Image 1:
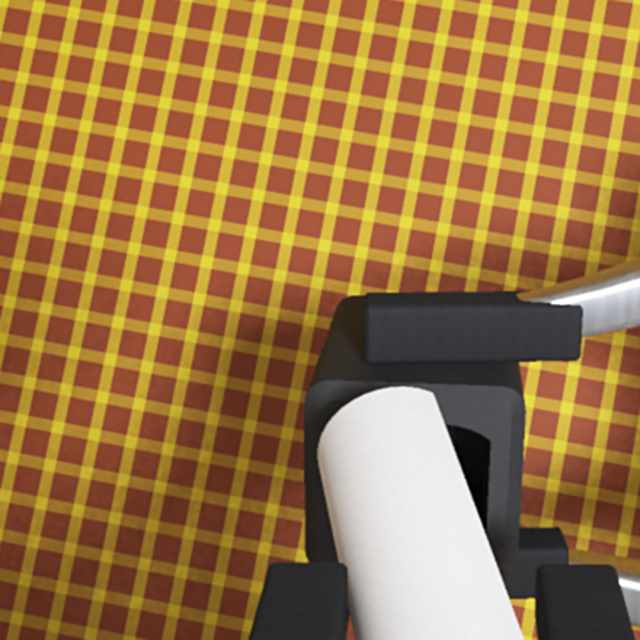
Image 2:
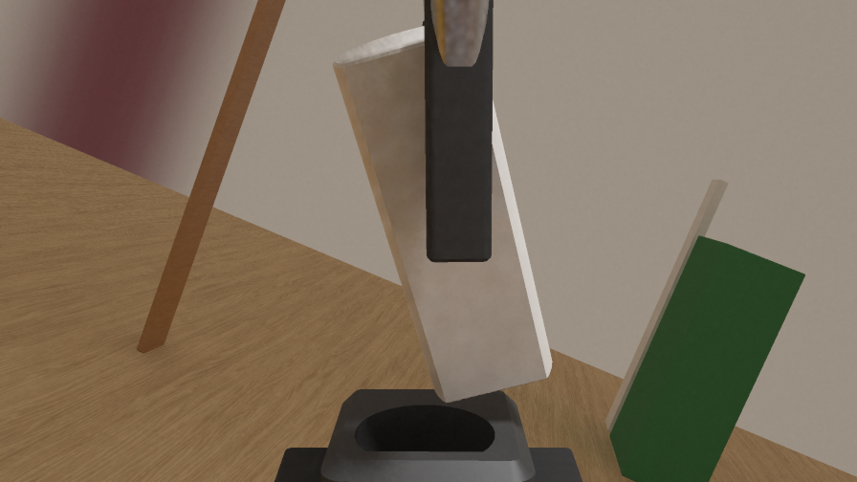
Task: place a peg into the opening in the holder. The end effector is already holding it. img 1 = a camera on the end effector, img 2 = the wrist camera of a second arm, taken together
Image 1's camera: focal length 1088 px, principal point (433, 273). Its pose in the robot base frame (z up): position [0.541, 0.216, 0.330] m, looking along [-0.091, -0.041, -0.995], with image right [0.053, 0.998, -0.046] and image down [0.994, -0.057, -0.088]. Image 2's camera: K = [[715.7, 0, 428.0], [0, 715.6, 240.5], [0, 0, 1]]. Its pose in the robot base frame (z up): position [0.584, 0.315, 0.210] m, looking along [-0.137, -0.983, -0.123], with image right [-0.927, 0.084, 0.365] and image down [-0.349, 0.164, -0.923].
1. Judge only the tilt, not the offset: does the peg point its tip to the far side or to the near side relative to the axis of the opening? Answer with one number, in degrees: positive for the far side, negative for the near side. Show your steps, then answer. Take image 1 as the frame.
Tip at (390, 444)
30 mm back along its center line: (439, 612)
If it were straight, that would be at (373, 561)
The difference has a component of 55.9 px to the far side
At about 7.79 px/mm, that's 55.9 / 7.79 = 7.2 mm
Its back end leans asin(7.2 / 30) = 14° that way, so its tip points to the near side
=> -14
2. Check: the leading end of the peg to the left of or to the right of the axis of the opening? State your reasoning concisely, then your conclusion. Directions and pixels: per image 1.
Tip at (390, 444), opening at (442, 493)
Gap along the axis ≈ 7.3 mm
Pushed straight in, it lands at (393, 422)
Its miss has a component of 54.9 px left
Scale that way ≈ 6.89 px/mm
Offset = 54.9 / 6.89 = 8.0 mm
=> left
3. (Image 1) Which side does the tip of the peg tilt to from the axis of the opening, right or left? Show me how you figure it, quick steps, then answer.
Tip at (390, 444)
30 mm back along its center line: (439, 612)
If it were straight, that would be at (373, 561)
The difference has a component of 70.5 px right
At about 8.88 px/mm, that's 70.5 / 8.88 = 7.9 mm
Its back end leans asin(7.9 / 30) = 15° that way, so its tip points left
=> left
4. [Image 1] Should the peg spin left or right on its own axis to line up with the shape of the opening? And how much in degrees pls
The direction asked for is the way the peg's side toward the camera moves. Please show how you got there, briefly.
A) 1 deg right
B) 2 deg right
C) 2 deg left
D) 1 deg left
Across its tip, its midline runs from (336, 451) to (442, 437)
Matched to the opening, that would run from (336, 449) to (442, 438)
So it's rolled about 2° left
=> B
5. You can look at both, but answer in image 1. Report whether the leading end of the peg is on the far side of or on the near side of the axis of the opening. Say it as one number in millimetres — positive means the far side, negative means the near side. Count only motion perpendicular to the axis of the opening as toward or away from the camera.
-10.7
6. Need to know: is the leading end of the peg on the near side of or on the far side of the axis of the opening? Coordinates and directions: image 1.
near side
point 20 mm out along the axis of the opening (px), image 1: (439, 567)
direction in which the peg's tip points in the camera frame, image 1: [-0.22, -0.51, 0.83]
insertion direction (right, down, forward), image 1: [0.02, -0.28, 0.96]
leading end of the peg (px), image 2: (492, 372)
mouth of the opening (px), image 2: (424, 432)
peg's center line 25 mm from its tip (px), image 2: (456, 239)
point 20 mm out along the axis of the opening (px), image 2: (424, 309)
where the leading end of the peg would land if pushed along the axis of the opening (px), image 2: (491, 413)
